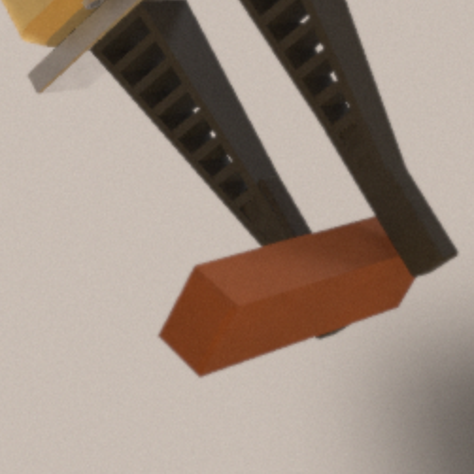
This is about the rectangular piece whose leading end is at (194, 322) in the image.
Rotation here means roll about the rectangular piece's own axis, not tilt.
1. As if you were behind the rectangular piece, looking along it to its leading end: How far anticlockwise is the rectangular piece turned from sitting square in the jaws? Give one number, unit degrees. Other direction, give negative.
-22

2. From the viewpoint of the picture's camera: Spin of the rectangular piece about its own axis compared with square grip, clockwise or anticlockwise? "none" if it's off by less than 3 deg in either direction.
Anticlockwise

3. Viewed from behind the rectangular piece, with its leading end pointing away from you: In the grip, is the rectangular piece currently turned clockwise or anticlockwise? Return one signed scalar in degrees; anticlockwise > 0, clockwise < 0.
-22

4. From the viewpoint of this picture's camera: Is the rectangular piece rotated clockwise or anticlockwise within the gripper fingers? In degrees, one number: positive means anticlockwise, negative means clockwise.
22
